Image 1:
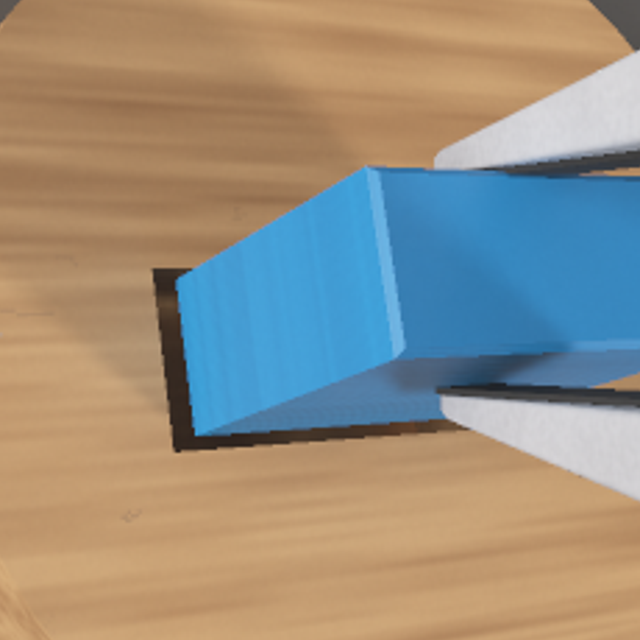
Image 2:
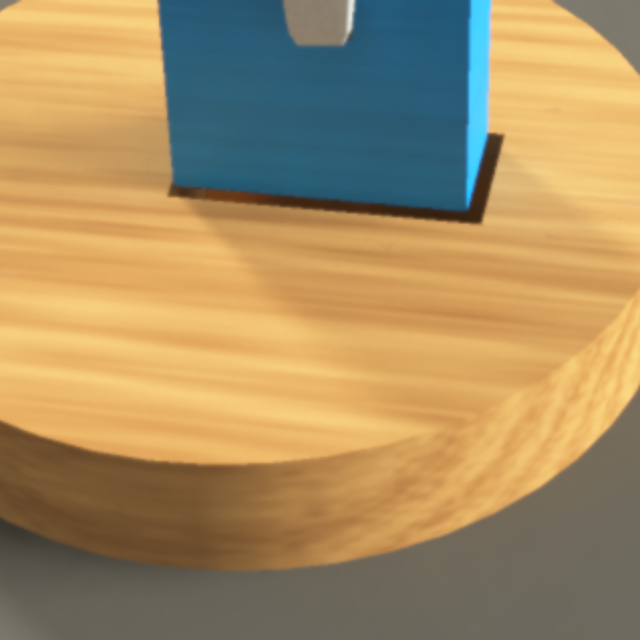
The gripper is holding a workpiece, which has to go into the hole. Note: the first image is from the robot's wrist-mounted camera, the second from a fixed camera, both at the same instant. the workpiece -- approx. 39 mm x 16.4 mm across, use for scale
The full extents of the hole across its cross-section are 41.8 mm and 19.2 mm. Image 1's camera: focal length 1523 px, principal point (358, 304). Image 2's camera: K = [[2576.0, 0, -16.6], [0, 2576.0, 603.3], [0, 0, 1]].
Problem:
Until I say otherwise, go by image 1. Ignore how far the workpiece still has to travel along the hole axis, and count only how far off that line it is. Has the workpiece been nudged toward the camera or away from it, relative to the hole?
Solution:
Away from it
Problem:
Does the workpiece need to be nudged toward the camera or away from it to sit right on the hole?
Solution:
Toward it
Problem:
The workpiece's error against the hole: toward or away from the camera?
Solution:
Away
